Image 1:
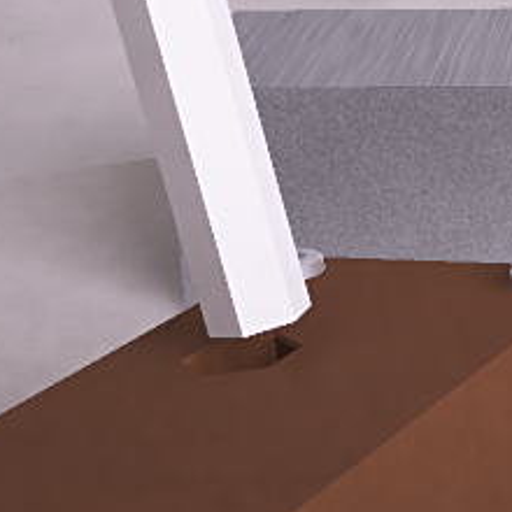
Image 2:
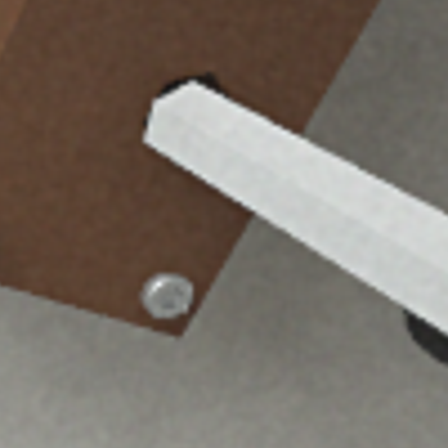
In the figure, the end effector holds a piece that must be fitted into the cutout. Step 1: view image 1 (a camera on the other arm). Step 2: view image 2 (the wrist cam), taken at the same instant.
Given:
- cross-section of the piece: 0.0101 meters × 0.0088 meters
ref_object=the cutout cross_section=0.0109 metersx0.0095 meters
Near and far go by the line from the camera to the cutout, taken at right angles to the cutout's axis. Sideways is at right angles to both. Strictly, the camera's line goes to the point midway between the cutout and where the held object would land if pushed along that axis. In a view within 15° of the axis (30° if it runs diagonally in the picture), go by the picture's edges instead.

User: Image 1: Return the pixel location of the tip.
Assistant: (260, 321)

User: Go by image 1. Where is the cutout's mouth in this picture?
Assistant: (241, 353)

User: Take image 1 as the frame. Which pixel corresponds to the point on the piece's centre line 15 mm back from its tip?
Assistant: (217, 168)

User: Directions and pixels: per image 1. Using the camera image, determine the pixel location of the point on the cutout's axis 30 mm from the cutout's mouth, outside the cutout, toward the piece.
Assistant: (184, 43)

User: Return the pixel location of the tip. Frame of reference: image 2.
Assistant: (182, 120)

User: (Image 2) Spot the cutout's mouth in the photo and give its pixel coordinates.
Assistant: (190, 114)

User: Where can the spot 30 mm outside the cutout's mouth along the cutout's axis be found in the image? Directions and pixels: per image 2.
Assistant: (329, 199)

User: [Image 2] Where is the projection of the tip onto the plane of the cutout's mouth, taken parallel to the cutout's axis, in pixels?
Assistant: (170, 113)

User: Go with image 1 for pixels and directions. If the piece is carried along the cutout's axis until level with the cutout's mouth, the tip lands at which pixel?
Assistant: (266, 352)

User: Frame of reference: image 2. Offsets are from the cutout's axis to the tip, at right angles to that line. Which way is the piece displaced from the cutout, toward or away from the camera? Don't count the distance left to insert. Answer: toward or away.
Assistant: toward

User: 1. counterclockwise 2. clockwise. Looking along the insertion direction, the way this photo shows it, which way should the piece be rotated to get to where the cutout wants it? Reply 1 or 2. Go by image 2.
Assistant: 2

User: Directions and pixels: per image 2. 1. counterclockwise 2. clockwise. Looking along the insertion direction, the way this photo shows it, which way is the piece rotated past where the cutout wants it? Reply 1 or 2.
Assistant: 1

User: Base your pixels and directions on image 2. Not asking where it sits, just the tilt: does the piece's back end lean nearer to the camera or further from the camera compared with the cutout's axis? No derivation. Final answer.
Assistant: Further
